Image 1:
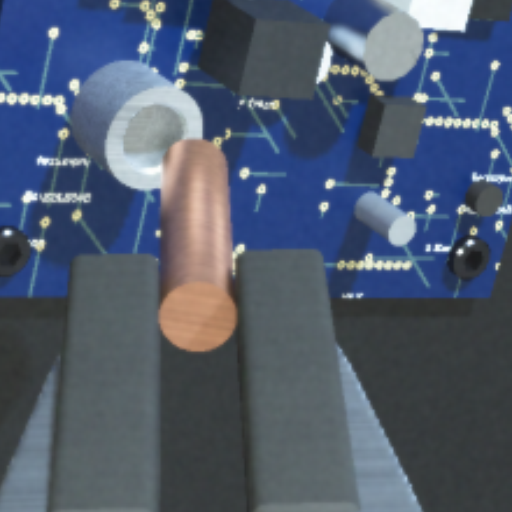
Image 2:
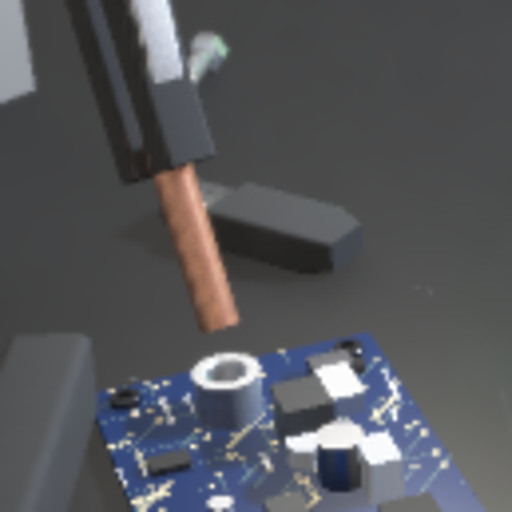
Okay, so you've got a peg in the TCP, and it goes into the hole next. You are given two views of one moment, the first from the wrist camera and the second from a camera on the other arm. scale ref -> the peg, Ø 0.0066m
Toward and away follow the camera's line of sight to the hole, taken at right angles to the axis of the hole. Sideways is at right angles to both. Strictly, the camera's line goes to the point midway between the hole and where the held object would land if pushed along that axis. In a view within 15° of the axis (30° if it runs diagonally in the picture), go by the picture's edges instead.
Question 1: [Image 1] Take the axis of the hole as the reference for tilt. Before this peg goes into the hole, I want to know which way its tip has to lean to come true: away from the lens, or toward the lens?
Toward the lens

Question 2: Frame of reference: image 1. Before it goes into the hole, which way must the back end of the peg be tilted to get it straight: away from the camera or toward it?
The back end must be tilted 22° away from the camera.

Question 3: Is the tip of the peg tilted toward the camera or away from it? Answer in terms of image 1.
away

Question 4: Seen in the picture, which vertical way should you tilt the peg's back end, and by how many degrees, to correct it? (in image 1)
Up, 18°
